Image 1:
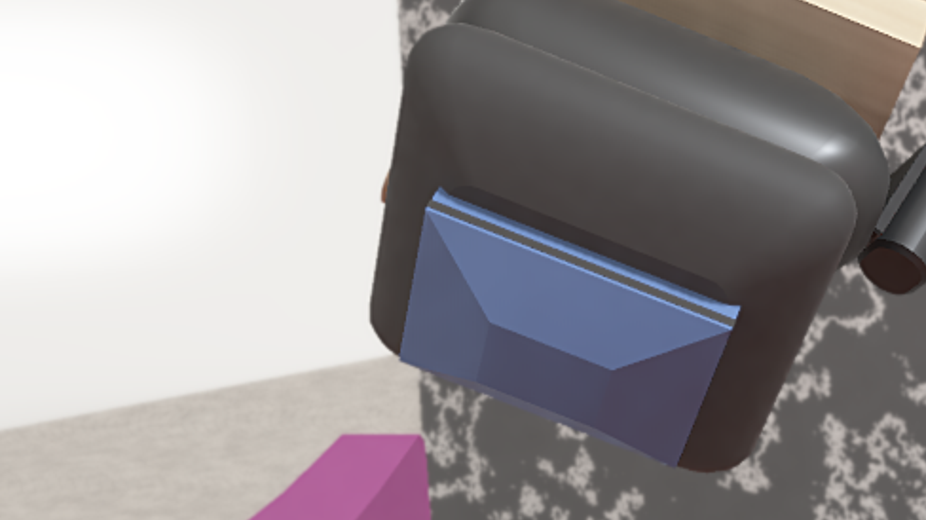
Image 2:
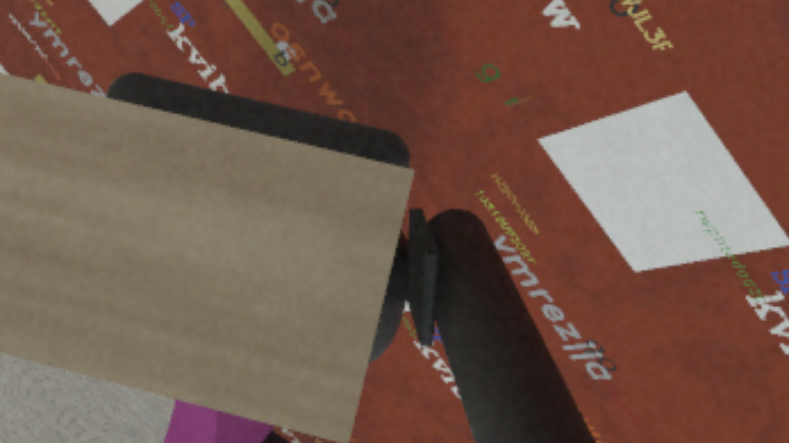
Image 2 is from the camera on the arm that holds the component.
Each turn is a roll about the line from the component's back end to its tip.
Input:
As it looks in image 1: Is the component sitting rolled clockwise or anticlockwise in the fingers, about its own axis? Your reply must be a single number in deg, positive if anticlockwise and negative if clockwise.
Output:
+13.5
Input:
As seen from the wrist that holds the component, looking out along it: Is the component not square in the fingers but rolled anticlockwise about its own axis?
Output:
no
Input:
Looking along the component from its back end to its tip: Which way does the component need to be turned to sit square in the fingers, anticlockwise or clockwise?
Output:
anticlockwise
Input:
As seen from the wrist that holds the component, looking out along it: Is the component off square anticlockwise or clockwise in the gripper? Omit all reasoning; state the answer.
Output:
clockwise
